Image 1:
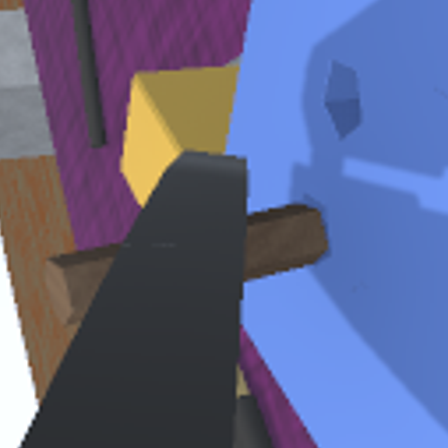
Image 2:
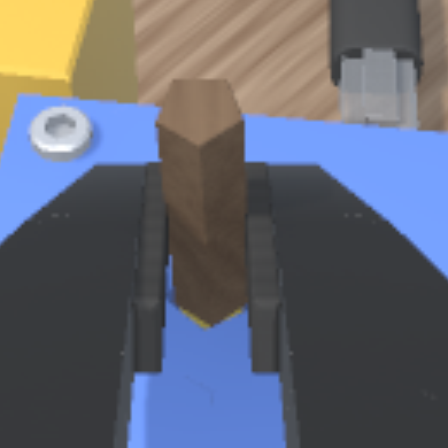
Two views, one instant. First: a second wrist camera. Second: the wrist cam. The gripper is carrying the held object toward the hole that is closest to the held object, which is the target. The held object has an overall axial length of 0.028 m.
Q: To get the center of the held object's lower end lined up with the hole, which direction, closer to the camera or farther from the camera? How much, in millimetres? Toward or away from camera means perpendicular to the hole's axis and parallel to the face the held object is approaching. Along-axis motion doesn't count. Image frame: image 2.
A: Farther, 0.6 mm
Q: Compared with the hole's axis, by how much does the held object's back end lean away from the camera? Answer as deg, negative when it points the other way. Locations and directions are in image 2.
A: -5.1
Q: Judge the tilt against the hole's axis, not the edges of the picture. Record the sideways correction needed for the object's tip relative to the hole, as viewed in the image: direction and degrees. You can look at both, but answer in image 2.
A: Left, 2.1°
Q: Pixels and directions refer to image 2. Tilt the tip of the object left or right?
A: Left
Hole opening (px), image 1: x=312, y=230
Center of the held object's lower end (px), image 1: x=311, y=232
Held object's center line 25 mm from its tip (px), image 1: x=87, y=285
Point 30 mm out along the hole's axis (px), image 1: x=32, y=268
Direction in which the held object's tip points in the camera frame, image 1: [0.83, -0.11, 0.54]
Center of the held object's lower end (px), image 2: x=212, y=293
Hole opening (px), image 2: x=210, y=291
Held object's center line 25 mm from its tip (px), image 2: x=201, y=131
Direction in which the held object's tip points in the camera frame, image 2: [0.04, 0.62, 0.78]
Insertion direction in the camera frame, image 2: [0.00, 0.69, 0.72]
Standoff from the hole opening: 0.4 mm
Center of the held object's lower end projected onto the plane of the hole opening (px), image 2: x=212, y=296
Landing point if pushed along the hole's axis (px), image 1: x=315, y=231
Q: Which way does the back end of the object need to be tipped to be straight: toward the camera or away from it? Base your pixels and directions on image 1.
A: The back end needs to be tipped away from the camera.
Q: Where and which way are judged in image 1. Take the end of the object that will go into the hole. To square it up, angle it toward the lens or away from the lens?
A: Toward the lens
